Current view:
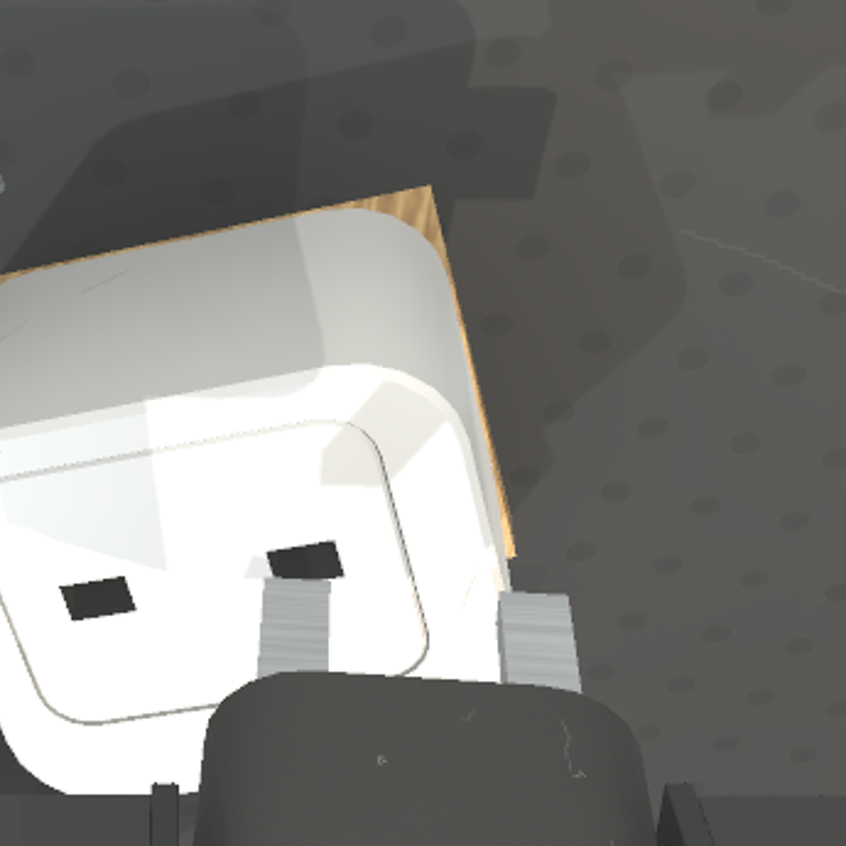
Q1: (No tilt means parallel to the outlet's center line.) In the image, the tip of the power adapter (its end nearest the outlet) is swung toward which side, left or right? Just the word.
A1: right

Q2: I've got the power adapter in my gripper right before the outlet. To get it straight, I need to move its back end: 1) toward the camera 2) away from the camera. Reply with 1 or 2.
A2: 1

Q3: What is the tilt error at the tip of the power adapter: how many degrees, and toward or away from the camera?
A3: 2° toward the camera

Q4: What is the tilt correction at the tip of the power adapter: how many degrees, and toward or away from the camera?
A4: 2° away from the camera

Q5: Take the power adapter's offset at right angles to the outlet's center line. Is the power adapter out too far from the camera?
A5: No

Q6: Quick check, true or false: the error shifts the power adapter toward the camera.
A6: True

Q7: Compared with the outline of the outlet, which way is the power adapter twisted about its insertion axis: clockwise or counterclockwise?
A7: It's twisted clockwise.

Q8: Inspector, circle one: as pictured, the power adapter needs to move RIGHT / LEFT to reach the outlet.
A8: Left

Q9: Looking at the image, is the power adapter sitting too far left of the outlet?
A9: No

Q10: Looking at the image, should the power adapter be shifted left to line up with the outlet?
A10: Yes
